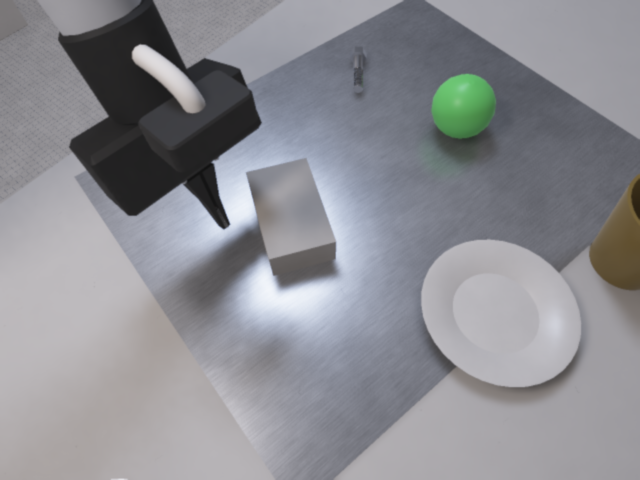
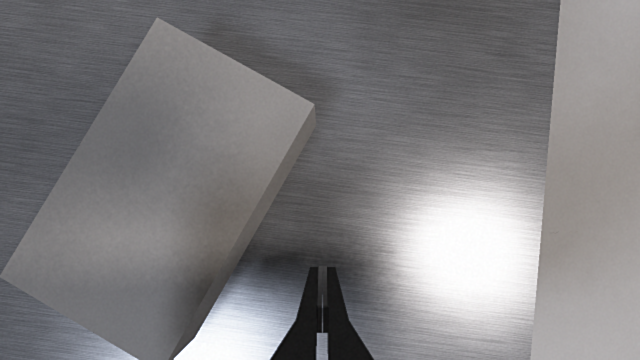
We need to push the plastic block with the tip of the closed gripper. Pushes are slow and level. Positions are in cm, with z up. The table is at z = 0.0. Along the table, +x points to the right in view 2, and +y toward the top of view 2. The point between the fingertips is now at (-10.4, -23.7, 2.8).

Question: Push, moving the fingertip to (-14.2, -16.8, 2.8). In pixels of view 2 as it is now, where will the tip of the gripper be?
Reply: (220, 89)

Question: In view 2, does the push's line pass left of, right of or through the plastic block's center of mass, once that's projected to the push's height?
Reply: Right of it

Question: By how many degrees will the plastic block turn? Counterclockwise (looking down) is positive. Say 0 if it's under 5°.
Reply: 32
